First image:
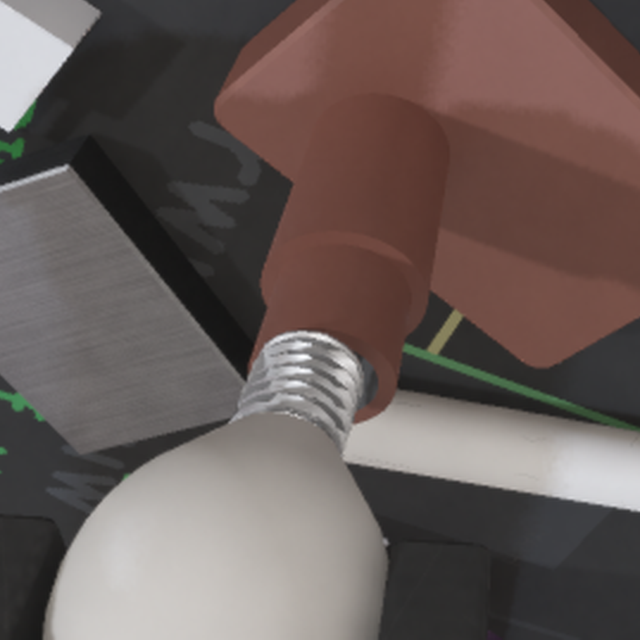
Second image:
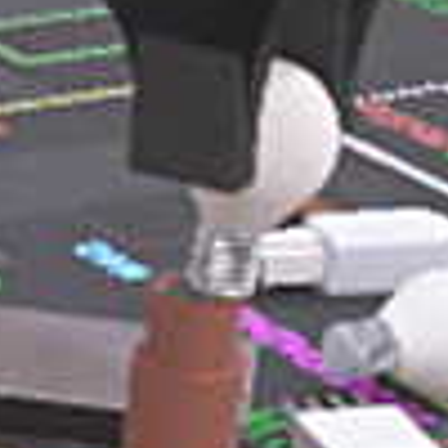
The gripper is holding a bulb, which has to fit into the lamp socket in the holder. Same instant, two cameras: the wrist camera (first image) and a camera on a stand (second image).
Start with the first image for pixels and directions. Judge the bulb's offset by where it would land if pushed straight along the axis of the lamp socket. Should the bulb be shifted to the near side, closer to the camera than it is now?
No
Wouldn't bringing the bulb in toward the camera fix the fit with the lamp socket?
No
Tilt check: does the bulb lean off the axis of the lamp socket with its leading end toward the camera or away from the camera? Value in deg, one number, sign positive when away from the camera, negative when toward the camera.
6
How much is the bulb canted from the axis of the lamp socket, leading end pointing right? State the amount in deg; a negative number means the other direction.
3
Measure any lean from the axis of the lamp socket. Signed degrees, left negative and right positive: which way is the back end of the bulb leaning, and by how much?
-3°
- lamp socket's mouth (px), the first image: (322, 379)
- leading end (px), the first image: (311, 369)
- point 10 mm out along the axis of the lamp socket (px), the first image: (302, 458)
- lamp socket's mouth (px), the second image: (197, 288)
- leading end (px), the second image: (219, 283)
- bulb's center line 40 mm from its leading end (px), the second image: (274, 71)
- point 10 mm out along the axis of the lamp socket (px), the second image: (203, 235)
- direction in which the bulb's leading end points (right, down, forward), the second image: [-0.17, 0.87, 0.46]
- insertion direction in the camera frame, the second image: [-0.05, 0.91, 0.42]
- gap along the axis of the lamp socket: 1.8 mm
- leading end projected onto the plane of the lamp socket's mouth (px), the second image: (218, 293)
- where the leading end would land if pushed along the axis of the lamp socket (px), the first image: (314, 356)
